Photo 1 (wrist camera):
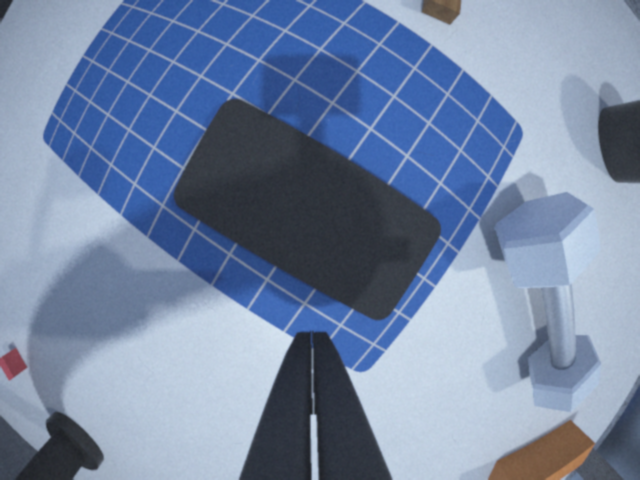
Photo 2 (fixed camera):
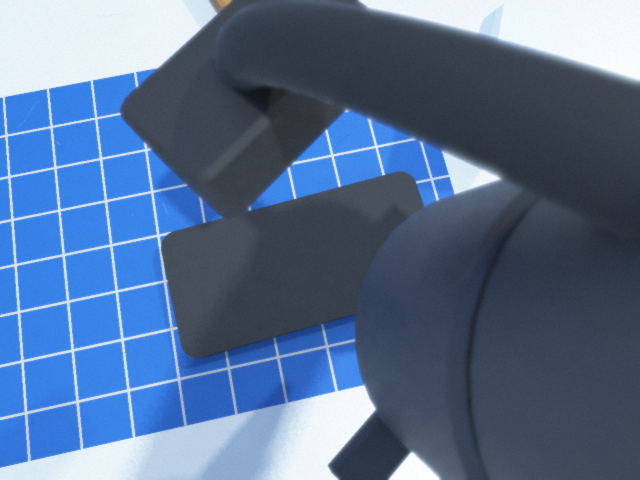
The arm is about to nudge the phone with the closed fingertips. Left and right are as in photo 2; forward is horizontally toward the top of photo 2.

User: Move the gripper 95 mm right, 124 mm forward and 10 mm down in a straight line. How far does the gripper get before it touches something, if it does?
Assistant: About 128 mm
